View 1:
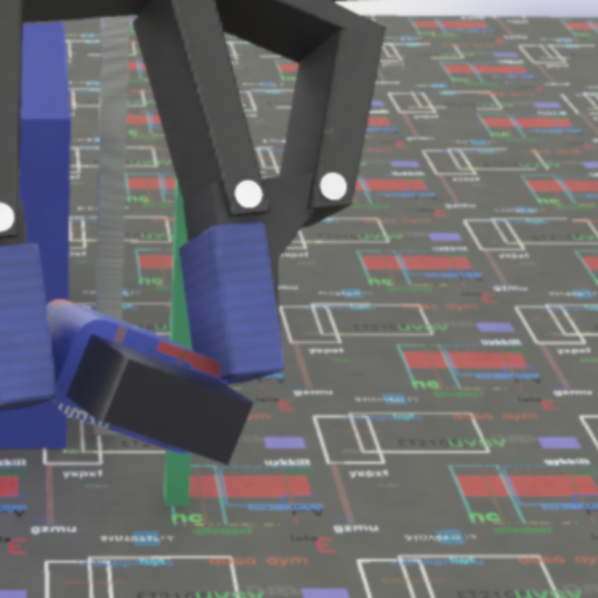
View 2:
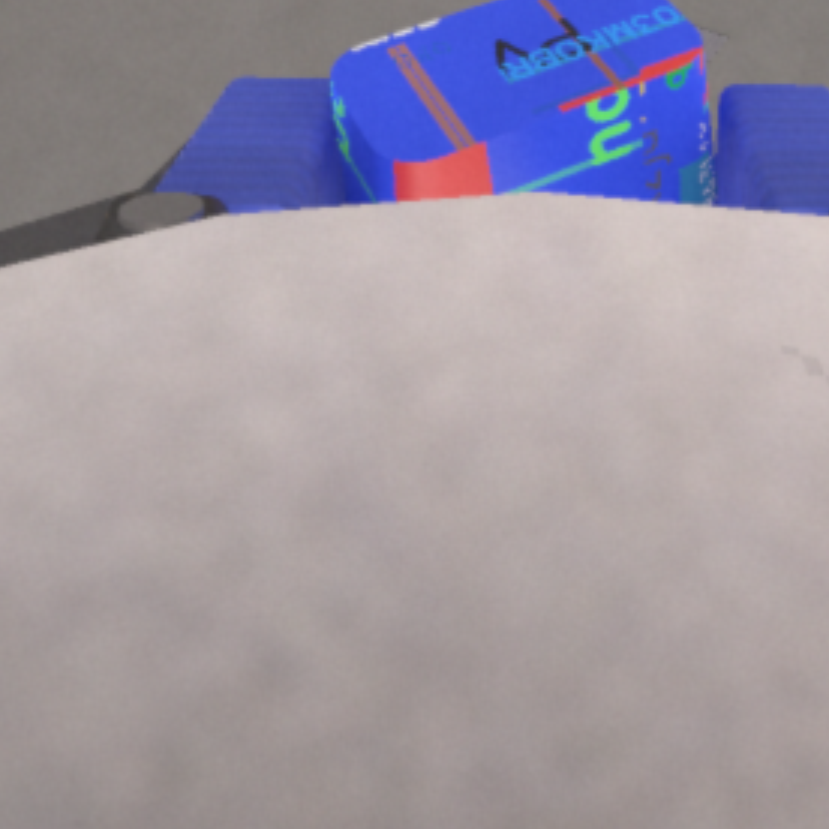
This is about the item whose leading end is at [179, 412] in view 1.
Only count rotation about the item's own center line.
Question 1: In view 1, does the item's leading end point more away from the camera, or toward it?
toward

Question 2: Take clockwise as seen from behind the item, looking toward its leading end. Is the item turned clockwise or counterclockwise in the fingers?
counterclockwise
